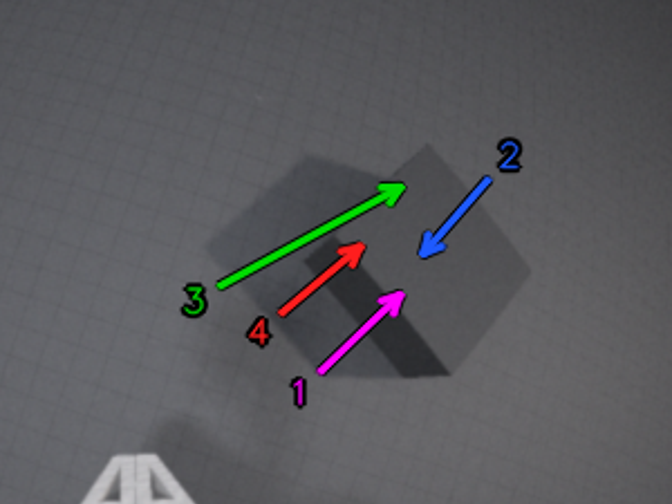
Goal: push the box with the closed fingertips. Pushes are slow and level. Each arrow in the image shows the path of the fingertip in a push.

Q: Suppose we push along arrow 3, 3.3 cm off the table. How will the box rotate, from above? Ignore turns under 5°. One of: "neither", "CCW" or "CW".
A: CW
